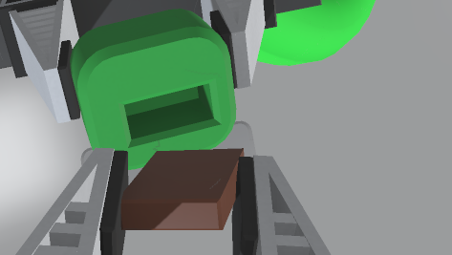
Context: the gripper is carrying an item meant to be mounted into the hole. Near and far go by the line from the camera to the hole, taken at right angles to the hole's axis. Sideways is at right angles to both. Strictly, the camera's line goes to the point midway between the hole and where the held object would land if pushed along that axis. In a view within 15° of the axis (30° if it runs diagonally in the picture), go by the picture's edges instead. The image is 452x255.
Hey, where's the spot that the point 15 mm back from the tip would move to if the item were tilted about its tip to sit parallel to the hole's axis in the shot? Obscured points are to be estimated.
x=227, y=205
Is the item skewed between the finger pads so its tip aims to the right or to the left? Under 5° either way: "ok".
right
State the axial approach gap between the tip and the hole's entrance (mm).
27.8
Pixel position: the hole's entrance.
x=171, y=113
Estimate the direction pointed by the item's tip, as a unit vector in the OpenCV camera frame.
[0.28, -0.40, 0.87]
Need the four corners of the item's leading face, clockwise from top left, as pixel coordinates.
x=159, y=152, x=241, y=150, x=242, y=172, x=162, y=173
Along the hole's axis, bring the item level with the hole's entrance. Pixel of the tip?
x=164, y=103
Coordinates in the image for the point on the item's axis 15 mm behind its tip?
x=181, y=195
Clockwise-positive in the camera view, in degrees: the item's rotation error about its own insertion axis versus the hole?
3.3°
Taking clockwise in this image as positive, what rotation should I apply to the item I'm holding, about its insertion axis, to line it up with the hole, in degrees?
-3.3°
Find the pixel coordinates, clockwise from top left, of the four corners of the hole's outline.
x=124, y=106, x=210, y=85, x=215, y=120, x=132, y=141
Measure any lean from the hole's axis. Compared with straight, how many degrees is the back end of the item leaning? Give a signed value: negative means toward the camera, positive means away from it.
-19.2°
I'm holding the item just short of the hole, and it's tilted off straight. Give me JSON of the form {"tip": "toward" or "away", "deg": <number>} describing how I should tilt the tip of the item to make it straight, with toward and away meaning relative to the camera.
{"tip": "toward", "deg": 19.2}
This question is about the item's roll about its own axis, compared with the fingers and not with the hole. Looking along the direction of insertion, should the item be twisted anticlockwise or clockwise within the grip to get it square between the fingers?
clockwise
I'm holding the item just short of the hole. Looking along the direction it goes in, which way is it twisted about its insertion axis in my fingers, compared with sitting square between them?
Counterclockwise
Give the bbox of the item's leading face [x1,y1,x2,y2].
[159, 150, 242, 173]
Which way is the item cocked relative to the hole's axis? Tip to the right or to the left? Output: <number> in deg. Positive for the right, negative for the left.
+19.6
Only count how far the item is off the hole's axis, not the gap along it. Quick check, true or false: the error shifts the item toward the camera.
True
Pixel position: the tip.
x=200, y=162
